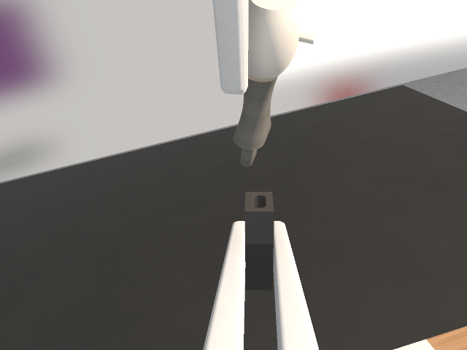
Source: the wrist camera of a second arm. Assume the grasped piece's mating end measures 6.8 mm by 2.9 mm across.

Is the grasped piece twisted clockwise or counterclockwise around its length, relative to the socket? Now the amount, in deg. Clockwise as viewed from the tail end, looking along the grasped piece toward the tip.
14 degrees clockwise

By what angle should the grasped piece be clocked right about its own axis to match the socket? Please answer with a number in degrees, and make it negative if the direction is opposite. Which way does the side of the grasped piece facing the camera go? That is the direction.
14

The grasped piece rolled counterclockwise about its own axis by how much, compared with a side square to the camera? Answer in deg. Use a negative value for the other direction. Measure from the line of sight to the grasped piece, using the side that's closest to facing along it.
-9

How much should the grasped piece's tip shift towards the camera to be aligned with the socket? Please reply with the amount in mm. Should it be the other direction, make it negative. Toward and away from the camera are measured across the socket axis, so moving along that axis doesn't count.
-1.9

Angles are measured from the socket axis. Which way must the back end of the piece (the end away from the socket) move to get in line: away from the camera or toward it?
Away from the camera

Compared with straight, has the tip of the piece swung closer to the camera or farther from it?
farther
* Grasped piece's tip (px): (248, 157)
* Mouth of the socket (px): (259, 201)
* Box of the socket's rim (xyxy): [252, 195, 265, 207]
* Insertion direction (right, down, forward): [0.02, 0.92, 0.40]
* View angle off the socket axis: 63 degrees
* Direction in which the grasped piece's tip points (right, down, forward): [-0.10, 0.71, 0.69]
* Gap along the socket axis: 12.6 mm
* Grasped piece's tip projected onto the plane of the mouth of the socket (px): (248, 204)
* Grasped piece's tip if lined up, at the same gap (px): (259, 154)
